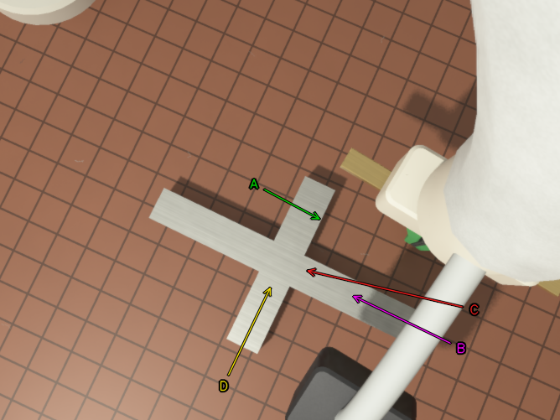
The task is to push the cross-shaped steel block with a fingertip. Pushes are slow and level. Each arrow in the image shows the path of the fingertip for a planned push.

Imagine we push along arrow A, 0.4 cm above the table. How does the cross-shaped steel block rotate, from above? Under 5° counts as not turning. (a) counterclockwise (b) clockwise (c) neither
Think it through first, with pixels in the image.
The push goes from (264, 189) to (319, 218).
In the image, it goes mostly right.
The center of mass is at (281, 263).
The push's line passes above the center of mass.
Pushing right, above the center of mass, turns it clockwise.
Answer: b
